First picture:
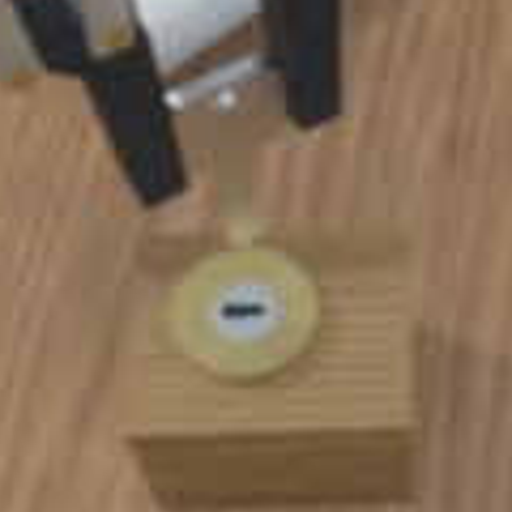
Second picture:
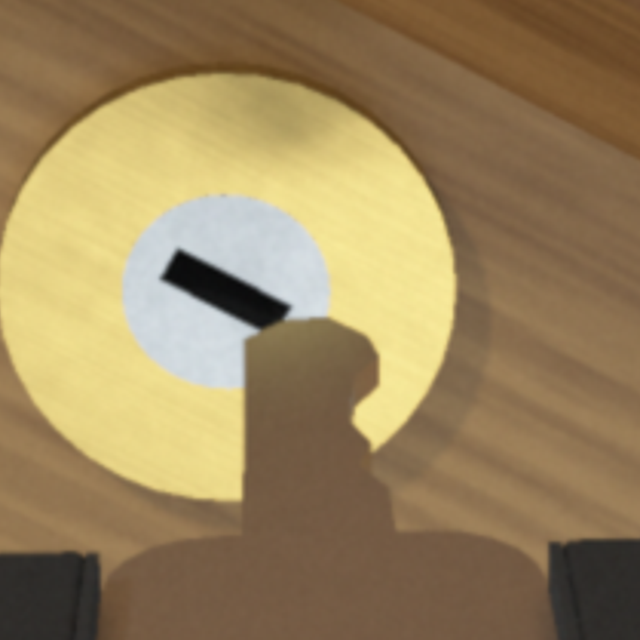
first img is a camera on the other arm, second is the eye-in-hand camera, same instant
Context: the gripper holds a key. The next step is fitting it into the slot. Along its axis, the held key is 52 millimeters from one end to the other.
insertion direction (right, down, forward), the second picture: [0.02, -0.33, 0.94]
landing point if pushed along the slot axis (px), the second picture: [307, 227]
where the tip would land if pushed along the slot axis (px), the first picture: [257, 283]
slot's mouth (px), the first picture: [244, 311]
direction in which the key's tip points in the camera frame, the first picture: [-0.05, 0.46, 0.89]

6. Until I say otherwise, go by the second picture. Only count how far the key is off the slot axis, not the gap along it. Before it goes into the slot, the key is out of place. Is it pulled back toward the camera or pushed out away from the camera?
Pulled back

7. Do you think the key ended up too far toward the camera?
Yes
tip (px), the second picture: [309, 332]
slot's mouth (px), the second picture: [225, 292]

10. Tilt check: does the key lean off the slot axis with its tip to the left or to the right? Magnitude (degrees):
left, 1°

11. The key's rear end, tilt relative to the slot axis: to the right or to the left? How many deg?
right, 1°
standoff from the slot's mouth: 17.9 mm
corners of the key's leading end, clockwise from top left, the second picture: [289, 318], [329, 317], [330, 347], [290, 348]

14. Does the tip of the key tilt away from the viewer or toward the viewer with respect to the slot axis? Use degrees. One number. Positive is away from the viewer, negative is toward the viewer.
0
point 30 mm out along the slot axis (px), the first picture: [226, 236]
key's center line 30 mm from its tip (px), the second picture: [321, 562]
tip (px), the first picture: [247, 238]

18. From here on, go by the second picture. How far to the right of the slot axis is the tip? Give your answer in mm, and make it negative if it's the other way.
5.5

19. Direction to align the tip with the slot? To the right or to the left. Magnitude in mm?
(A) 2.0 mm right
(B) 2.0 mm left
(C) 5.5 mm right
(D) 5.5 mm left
D

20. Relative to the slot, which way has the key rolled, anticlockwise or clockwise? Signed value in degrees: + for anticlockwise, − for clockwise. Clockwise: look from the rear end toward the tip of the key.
30

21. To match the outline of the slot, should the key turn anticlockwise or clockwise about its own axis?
clockwise
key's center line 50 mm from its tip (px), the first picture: [219, 85]
